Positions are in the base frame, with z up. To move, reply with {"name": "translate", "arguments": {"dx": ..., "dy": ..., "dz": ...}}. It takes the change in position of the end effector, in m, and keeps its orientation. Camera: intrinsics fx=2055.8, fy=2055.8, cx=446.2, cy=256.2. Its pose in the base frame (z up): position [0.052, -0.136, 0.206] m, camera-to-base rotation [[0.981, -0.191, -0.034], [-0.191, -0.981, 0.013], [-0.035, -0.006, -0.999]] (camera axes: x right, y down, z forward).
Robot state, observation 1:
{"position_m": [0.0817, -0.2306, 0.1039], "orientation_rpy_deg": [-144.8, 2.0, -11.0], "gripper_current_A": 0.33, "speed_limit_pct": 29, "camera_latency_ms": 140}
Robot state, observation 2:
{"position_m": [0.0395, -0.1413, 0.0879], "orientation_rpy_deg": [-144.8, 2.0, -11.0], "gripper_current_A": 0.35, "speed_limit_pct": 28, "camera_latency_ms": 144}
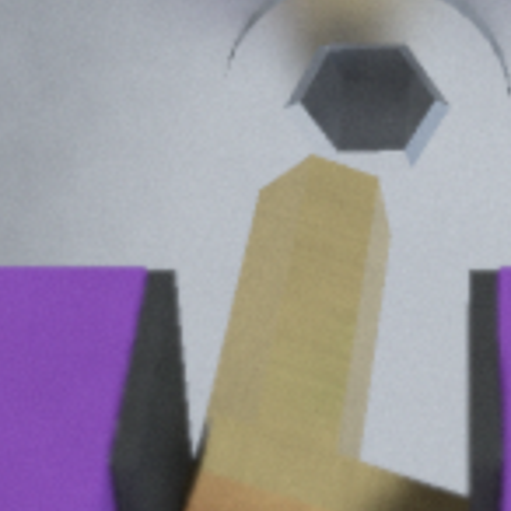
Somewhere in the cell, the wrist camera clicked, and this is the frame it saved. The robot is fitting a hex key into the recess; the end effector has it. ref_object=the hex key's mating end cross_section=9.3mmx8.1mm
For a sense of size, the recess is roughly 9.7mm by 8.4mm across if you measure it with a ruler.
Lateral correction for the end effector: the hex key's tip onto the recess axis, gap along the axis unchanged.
{"name": "translate", "arguments": {"dx": 0.0025, "dy": 0.0010, "dz": 0.0010}}
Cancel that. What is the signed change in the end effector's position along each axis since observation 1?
[-0.0422, 0.0893, -0.0160]
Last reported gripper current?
0.35 A
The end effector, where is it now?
[0.0395, -0.1413, 0.0879]
